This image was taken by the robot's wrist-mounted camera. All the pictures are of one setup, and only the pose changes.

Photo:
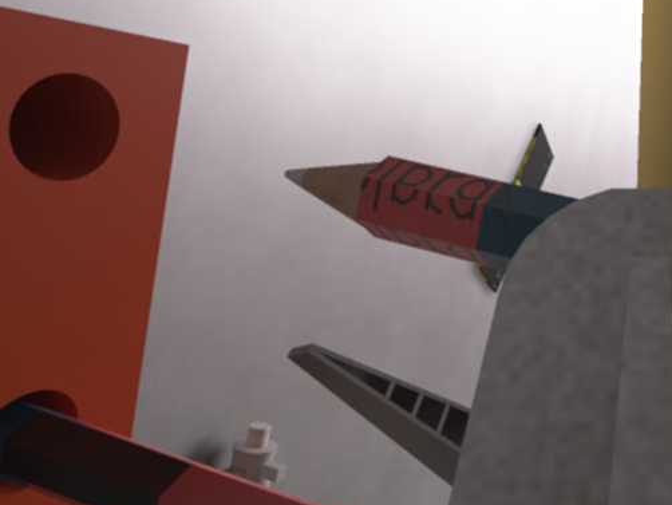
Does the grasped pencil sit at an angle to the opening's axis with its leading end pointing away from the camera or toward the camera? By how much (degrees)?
0°

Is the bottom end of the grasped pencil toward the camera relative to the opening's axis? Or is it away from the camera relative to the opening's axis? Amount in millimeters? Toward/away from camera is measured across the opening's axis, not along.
away, 1.8 mm

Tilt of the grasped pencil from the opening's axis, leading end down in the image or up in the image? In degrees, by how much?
0°

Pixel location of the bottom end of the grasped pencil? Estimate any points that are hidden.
[287, 173]

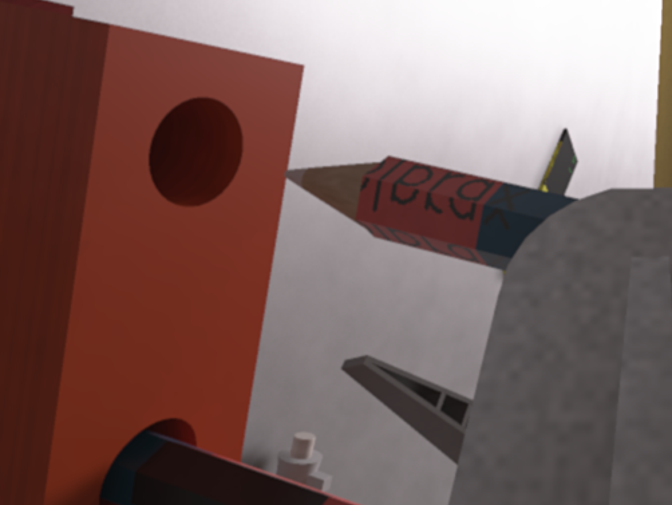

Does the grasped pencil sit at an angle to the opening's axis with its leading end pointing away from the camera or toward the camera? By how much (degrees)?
0°

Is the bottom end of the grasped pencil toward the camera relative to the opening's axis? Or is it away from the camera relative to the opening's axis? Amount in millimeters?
0.0 mm

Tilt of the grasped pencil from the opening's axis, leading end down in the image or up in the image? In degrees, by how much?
0°

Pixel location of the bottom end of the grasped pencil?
[287, 173]

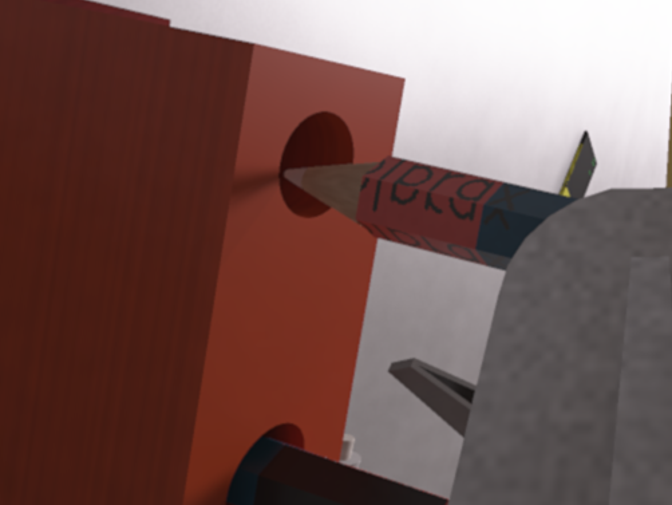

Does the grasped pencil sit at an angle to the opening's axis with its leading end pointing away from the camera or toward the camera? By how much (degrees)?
0°

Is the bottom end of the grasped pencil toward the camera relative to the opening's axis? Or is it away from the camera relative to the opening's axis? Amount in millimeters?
toward, 4.6 mm

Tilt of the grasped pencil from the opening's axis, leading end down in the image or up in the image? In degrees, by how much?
0°

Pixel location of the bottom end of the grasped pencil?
[287, 173]

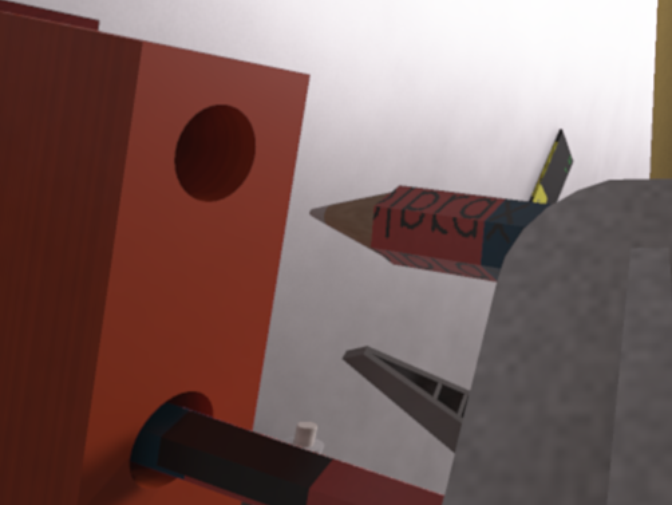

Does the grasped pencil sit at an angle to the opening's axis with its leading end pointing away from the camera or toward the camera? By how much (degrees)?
away, 7°

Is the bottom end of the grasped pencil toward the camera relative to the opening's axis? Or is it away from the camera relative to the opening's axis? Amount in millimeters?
toward, 3.6 mm

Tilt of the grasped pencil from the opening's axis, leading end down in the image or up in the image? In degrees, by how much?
down, 5°

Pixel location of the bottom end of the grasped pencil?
[312, 212]

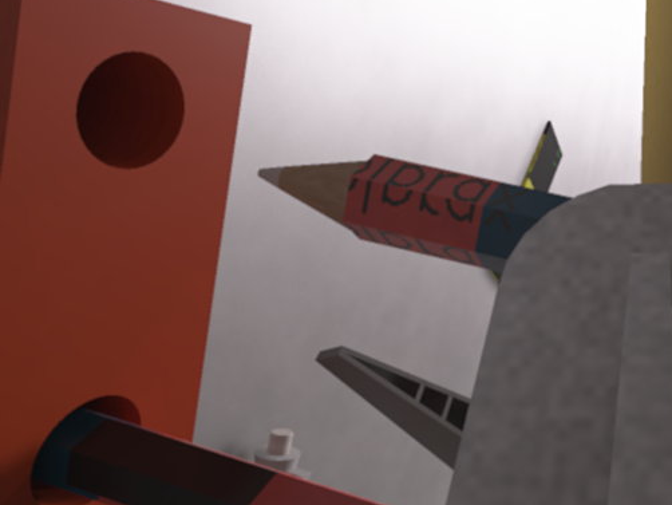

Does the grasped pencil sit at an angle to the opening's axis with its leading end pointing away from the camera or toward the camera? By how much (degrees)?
toward, 6°

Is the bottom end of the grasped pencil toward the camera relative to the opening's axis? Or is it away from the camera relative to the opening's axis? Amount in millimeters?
away, 1.0 mm

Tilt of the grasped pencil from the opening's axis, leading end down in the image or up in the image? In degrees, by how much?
0°

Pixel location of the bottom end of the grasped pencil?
[260, 172]

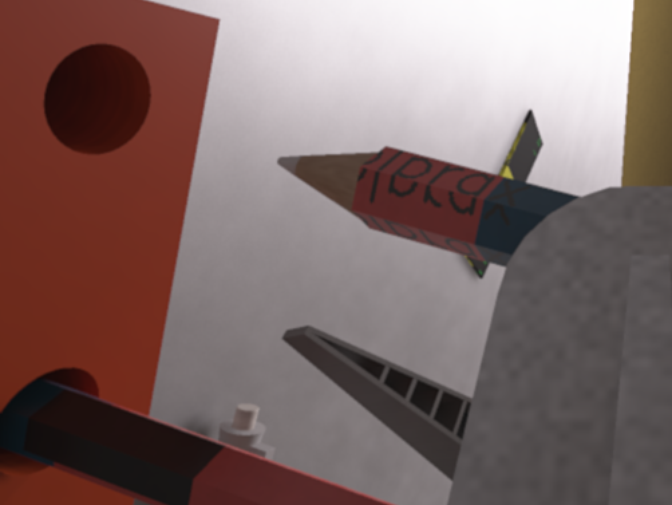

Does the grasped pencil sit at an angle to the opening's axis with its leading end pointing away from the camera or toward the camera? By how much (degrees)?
0°

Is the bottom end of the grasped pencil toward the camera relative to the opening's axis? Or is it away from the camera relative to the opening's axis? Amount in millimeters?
away, 0.8 mm

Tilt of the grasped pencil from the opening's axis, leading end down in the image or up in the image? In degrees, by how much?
0°

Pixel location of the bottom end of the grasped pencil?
[280, 160]
